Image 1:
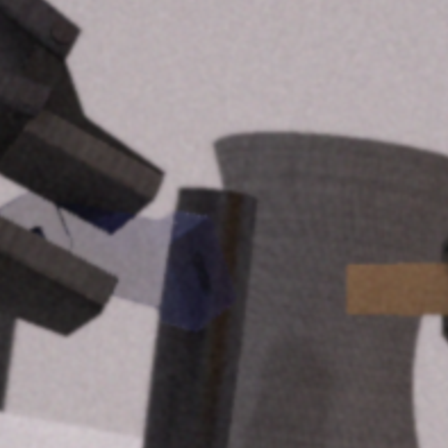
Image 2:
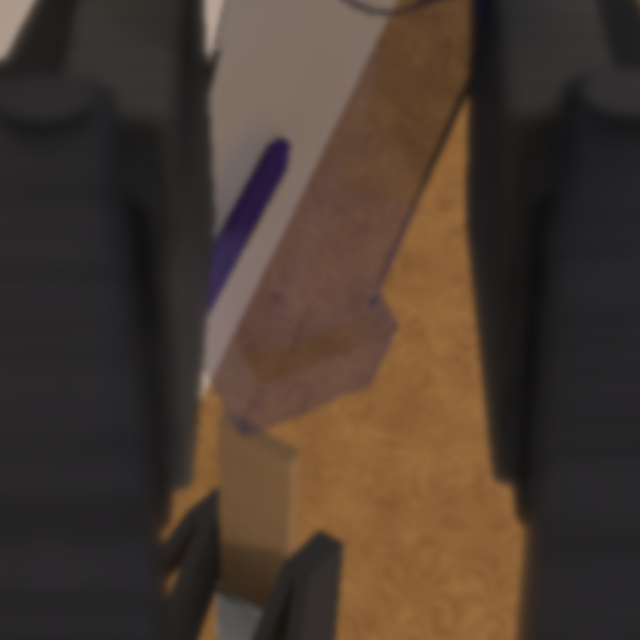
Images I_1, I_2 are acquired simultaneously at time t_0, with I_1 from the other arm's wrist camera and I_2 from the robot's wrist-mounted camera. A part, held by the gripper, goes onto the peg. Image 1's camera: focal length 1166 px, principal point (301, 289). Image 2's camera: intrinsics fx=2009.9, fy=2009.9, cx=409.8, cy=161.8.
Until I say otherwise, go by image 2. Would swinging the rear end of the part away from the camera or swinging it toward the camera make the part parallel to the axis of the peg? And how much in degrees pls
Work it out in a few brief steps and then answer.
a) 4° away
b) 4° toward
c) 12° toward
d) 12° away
Leading end at (255, 314)
30 mm back along its center line: (327, 100)
If it were straight, that would be at (256, 66)
The difference has a component of 28.4 px toward the camera
At about 12.43 px/mm, that's 28.4 / 12.43 = 2.3 mm
Its rear end leans asin(2.3 / 30) = 4° that way, so its leading end points away from the camera
Answer: a
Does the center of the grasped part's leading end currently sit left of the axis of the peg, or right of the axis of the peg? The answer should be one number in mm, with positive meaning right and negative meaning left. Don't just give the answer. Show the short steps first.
Leading end at (255, 314), peg at (258, 436)
Gap along the axis ≈ 29.9 mm
Pushed straight on, it lands at (253, 492)
Its miss has a component of 3.7 px left
Scale that way ≈ 11.33 px/mm
Offset = 3.7 / 11.33 = 0.3 mm
Answer: -0.3
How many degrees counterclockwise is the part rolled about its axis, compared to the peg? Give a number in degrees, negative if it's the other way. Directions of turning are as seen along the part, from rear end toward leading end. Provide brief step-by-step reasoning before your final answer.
Across its leading end, its midline runs from (187, 340) to (321, 288)
Matched to the peg, that would run from (214, 369) to (294, 260)
So it's rolled about 31° clockwise
Answer: -31
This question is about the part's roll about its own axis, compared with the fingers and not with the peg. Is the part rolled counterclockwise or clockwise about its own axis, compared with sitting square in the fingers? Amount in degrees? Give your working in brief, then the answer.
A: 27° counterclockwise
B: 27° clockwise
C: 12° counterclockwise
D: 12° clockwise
Across its leading end, its midline runs from (187, 340) to (321, 288)
Square in the fingers, that would run from (179, 308) to (329, 319)
So it's rolled about 27° counterclockwise
Answer: A
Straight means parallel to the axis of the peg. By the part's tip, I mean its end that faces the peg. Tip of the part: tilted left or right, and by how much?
Left by 9°
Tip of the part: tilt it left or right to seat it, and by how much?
Right by 9°
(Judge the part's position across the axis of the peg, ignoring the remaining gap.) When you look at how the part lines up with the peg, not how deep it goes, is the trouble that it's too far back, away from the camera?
No
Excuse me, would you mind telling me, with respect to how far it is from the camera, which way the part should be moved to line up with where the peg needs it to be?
Farther from the camera
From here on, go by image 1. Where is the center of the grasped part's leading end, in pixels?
(202, 274)
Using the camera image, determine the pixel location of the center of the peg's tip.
(350, 289)
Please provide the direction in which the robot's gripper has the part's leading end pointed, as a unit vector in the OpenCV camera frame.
[0.71, 0.17, -0.68]
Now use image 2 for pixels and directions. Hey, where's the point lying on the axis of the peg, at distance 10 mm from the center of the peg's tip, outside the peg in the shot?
(258, 380)
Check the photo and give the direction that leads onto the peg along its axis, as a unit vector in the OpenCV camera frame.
[-0.07, 0.58, 0.81]
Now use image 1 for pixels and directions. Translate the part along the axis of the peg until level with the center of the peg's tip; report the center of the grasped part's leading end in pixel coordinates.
(330, 273)
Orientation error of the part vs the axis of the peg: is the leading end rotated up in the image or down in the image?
down
